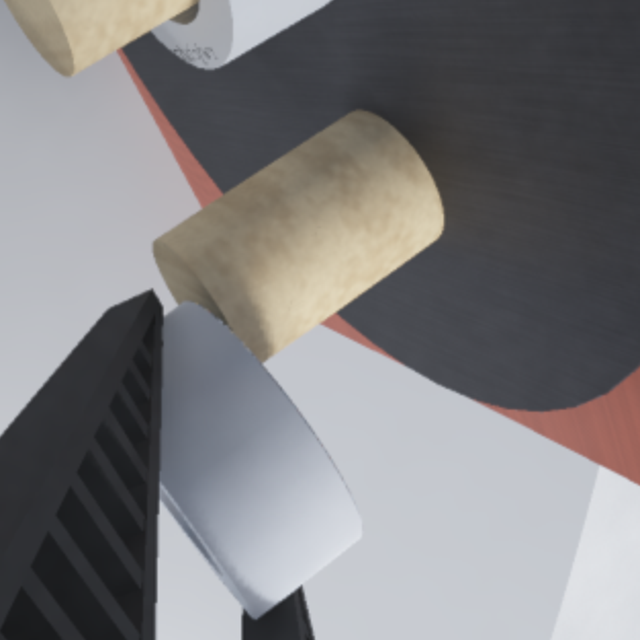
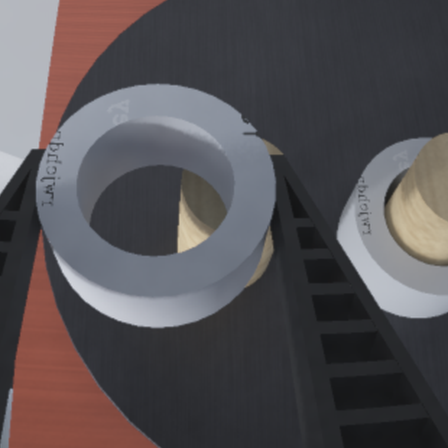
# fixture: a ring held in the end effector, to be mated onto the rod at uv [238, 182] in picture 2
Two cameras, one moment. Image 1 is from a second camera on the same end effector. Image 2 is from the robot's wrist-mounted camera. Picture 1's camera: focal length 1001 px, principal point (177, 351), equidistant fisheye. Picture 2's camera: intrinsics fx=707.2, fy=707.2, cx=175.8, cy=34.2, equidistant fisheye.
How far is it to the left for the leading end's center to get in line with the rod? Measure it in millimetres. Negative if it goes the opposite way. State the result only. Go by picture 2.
-12.7
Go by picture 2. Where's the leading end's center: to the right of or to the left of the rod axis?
left
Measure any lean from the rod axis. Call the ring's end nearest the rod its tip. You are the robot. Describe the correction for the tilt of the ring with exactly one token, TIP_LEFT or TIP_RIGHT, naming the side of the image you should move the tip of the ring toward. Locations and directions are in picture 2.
TIP_LEFT
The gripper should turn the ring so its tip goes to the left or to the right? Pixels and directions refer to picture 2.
So the tip goes to the left.
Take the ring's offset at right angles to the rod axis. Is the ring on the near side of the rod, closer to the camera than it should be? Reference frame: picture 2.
Yes
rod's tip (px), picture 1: (198, 308)
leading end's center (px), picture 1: (271, 420)
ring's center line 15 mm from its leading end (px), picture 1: (172, 494)
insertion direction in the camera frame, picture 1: [0.81, -0.56, 0.16]
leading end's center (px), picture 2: (159, 225)
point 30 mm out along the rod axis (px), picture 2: (259, 86)
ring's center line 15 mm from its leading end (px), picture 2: (155, 185)
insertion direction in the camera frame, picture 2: [-0.02, 0.62, 0.78]
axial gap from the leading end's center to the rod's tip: 0.8 mm
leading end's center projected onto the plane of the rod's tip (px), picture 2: (159, 227)
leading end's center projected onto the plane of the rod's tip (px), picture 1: (276, 416)
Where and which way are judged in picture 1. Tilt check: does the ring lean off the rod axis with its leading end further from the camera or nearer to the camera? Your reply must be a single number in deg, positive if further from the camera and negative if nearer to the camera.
-2
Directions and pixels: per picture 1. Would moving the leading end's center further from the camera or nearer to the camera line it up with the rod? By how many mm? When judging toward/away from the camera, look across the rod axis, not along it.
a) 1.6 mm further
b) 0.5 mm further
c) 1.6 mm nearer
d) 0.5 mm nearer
a
